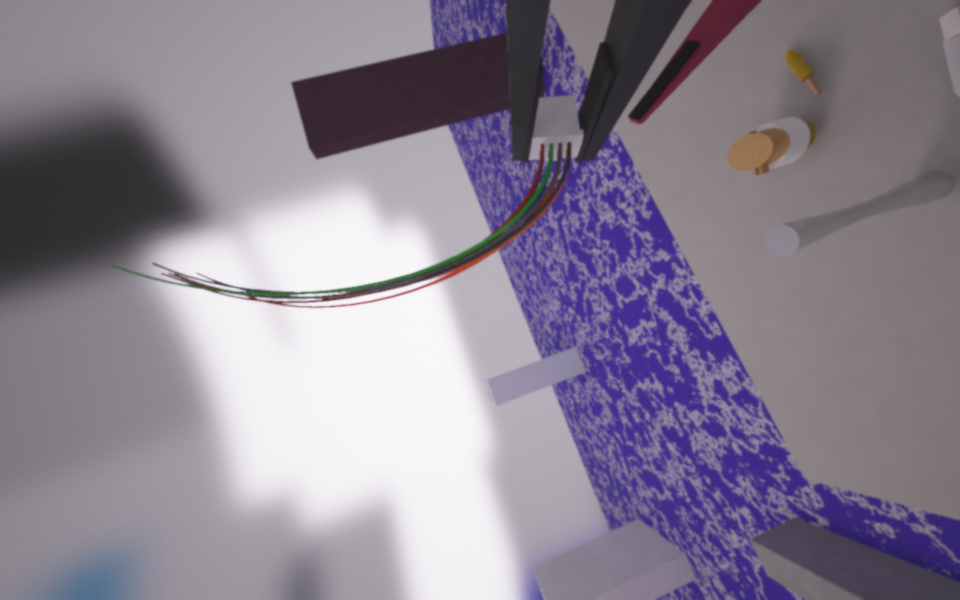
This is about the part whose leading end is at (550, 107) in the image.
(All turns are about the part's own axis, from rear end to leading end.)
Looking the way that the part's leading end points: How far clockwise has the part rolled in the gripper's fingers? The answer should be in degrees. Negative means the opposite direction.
-4

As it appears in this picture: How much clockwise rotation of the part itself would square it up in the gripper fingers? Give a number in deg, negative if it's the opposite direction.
+4

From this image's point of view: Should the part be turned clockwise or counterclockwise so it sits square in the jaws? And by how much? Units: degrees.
4° clockwise

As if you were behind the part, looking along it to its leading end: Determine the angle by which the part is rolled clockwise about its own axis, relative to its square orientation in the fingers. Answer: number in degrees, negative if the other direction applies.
-4
